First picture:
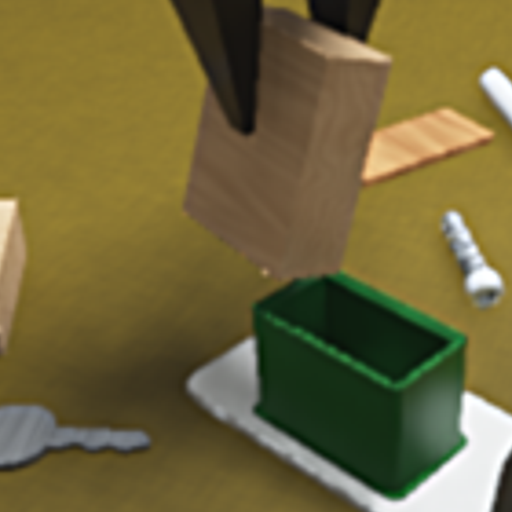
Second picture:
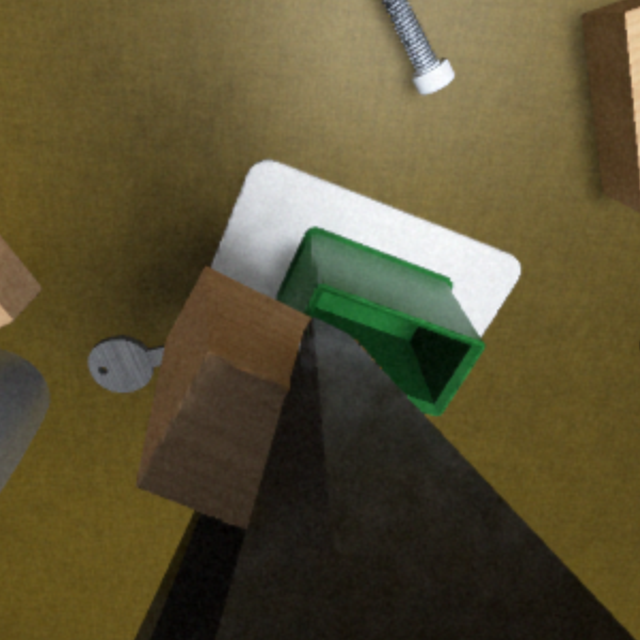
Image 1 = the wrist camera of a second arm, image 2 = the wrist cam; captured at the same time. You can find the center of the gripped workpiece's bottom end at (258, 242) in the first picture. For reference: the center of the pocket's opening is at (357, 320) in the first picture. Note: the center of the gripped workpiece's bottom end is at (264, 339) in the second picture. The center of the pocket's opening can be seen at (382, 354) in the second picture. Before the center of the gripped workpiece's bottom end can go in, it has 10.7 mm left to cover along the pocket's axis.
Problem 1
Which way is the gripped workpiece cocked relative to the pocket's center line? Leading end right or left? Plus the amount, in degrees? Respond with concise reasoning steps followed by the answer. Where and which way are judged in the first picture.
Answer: Leading end at (258, 242)
50 mm back along its center line: (294, 79)
If it were straight, that would be at (247, 85)
The difference has a component of 47.1 px right
At about 3.7 px/mm, that's 47.1 / 3.7 = 12.7 mm
Its rear end leans asin(12.7 / 50) = 15° that way, so its leading end points left
=> left, 15 deg
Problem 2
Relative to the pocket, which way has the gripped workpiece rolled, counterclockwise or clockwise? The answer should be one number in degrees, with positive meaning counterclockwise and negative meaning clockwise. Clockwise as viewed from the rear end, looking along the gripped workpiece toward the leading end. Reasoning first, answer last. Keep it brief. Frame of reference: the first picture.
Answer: Across its leading end, its midline runs from (228, 245) to (287, 239)
Matched to the pocket, that would run from (231, 247) to (284, 237)
So it's rolled about 8° clockwise
=> -8
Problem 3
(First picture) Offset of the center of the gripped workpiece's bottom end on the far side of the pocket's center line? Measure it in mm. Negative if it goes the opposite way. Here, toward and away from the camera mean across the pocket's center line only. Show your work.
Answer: The first picture: leading end at (258, 242), pocket at (357, 320)
The second picture: leading end at (264, 339), pocket at (382, 354)
Let g be the gap along the axis, d the offset away from the first picture's camera, and s the offset to the right in the first picture
s ≈ -27.2 mm
In the first picture it looks 23.5 mm out along the axis: 0.81 g + 0.59 d + 0.03 s = 23.5
In the second picture it looks -11.7 mm out along the axis: 0.61 g - 0.79 d - 0.1 s = -11.7
Solving: g = 10.7 mm, d = 26.5 mm
=> 26.5
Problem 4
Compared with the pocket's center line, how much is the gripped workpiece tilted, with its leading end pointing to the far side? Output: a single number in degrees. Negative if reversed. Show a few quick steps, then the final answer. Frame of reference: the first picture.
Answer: If it were straight, the gripped workpiece would be seen about 58° from end-on
It's seen about 68° from end-on
Its rear end leans 68 - 58 = 10° to the far side, so its leading end points to the near side
=> -10
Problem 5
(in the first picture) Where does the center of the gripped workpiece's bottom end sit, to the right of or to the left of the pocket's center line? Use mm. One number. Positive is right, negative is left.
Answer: -27.2
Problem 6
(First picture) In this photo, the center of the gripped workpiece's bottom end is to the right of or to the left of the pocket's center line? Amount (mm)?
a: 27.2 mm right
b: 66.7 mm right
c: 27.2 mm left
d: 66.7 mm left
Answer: c
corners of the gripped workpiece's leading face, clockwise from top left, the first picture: (183, 212), (242, 208), (336, 273), (277, 281)
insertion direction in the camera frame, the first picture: [-0.03, 0.84, 0.54]
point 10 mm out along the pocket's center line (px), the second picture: (388, 375)
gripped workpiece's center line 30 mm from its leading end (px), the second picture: (280, 385)
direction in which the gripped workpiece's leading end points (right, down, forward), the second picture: [-0.17, -0.10, 0.98]
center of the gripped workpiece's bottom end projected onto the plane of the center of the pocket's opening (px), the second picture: (265, 318)
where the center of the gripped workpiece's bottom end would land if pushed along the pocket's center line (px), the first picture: (261, 272)
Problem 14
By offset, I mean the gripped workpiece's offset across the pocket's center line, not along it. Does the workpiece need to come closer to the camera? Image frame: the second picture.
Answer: No.
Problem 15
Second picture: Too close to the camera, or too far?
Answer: Too close.
